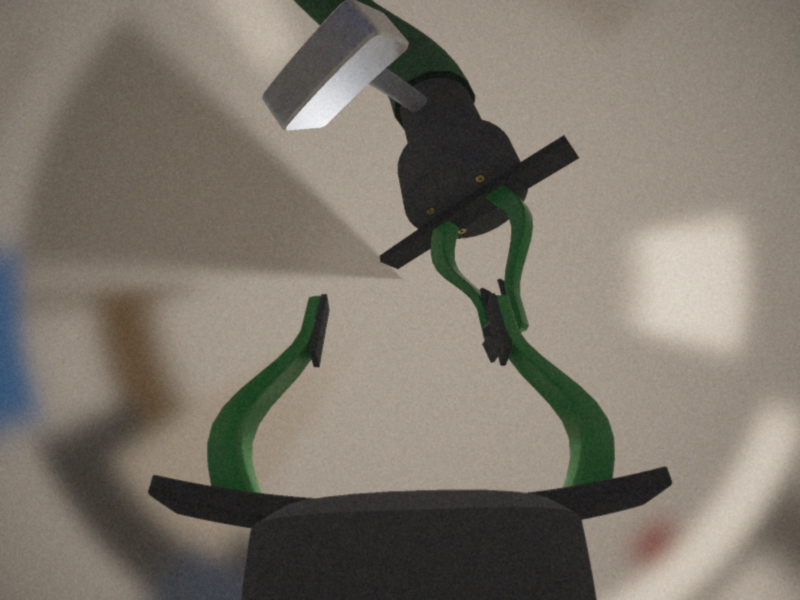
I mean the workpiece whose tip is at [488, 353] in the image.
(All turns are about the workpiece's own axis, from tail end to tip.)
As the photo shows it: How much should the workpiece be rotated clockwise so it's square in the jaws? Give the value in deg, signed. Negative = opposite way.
-6

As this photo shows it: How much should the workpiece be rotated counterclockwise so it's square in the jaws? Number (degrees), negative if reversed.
+6

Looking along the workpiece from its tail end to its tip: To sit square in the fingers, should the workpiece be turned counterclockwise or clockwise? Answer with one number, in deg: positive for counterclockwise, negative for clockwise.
-6
